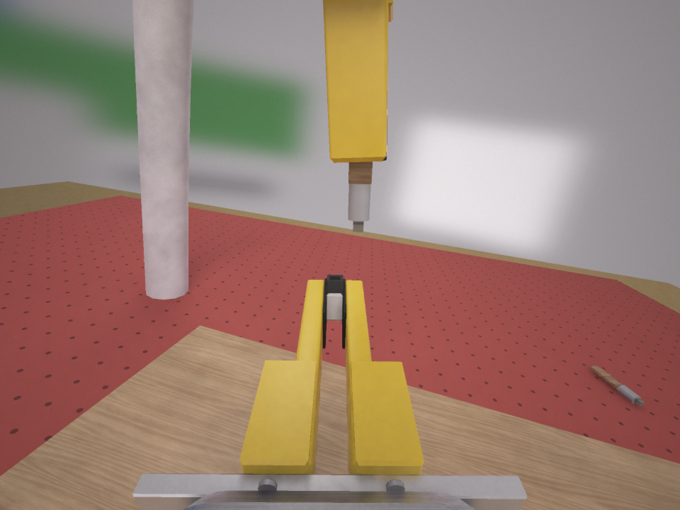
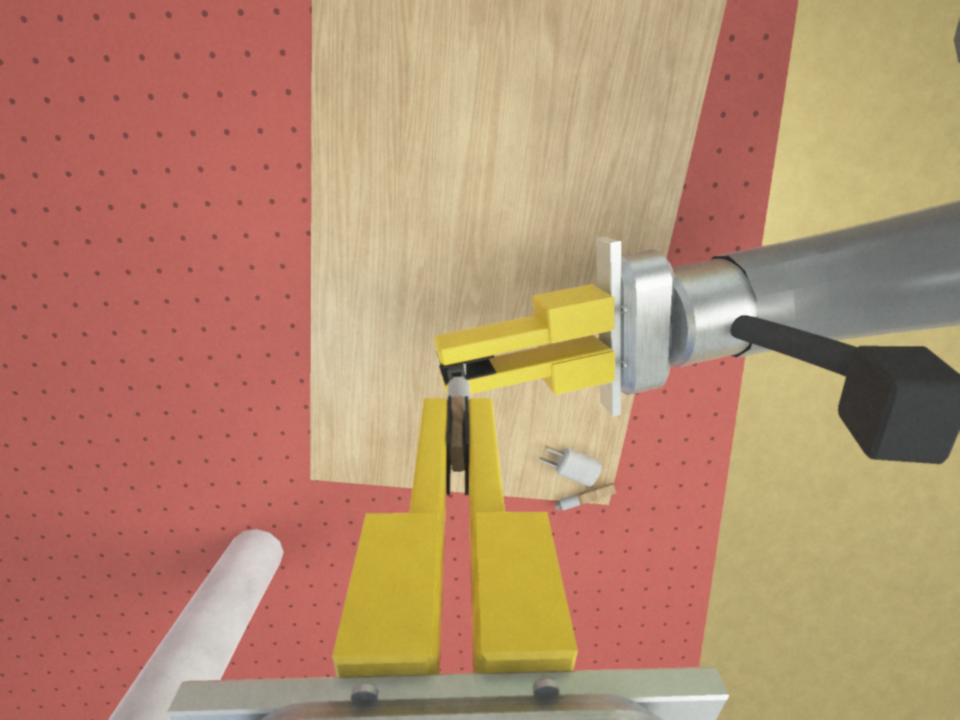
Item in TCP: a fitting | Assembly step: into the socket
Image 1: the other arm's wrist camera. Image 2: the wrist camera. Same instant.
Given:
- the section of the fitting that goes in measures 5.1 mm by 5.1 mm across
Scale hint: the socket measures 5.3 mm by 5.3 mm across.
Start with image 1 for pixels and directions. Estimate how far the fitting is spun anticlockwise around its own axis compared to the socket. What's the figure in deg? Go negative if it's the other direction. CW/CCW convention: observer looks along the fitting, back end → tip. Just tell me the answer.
-4

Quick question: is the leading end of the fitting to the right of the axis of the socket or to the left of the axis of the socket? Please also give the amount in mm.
right, 11.1 mm

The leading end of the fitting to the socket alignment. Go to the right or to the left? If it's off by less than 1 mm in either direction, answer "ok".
left

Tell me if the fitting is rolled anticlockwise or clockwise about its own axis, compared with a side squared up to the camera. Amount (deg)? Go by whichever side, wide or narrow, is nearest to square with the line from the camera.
Hard to tell from this view: probably between 19° clockwise and 27° anticlockwise. I'd look again from closer, or from another side.

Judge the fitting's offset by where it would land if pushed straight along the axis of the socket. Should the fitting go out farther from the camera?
Yes

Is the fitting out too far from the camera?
No
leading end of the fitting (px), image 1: [358, 231]
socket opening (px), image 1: [335, 277]
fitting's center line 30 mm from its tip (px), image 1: [360, 167]
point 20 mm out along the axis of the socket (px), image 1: [335, 241]
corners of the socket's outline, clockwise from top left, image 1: [330, 275], [340, 276], [340, 279], [329, 279]
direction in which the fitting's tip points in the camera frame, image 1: [-0.02, 0.95, 0.32]
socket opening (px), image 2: [456, 377]
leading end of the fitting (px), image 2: [459, 381]
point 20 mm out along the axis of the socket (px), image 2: [456, 395]
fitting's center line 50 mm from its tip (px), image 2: [457, 444]
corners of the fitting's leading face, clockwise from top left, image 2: [453, 377], [464, 376], [464, 385], [454, 386]
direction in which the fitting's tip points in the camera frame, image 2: [-0.03, -0.42, 0.90]
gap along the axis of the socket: 26.4 mm
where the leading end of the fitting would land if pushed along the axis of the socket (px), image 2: [459, 357]
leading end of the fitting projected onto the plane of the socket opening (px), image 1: [356, 280]
